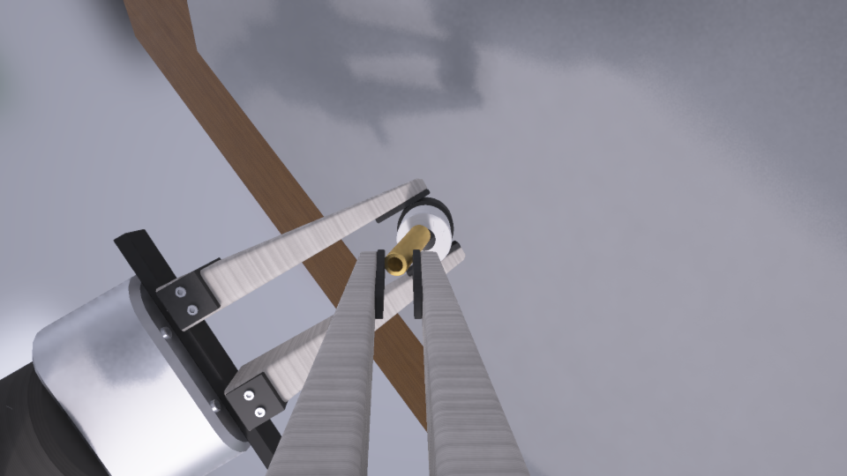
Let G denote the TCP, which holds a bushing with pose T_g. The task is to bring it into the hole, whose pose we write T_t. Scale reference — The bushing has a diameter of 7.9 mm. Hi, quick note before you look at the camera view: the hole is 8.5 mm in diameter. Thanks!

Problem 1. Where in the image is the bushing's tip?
(419, 235)
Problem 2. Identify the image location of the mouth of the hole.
(424, 239)
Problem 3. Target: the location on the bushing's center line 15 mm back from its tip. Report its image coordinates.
(408, 249)
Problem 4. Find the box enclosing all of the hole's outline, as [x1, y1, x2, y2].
[412, 228, 435, 250]
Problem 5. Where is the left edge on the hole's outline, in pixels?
(412, 239)
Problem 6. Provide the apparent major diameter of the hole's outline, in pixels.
23 px
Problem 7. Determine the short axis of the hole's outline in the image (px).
23 px
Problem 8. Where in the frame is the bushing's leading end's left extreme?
(409, 234)
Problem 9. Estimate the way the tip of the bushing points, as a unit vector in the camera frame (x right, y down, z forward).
[0.26, -0.32, 0.91]
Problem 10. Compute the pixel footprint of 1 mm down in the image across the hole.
2.7
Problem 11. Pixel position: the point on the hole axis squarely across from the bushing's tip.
(424, 240)
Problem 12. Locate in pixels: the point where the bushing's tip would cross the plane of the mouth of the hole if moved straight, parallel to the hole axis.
(420, 234)
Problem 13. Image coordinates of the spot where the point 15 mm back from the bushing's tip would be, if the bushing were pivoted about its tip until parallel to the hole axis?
(418, 242)
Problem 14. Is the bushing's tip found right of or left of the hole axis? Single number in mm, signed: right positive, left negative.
-1.5
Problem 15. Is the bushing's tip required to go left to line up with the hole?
no
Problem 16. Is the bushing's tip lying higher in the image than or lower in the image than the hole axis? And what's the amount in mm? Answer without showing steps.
higher, 2.0 mm
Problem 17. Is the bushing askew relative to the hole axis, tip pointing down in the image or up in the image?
up
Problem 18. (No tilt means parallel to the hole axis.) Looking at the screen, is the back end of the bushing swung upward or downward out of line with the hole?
downward
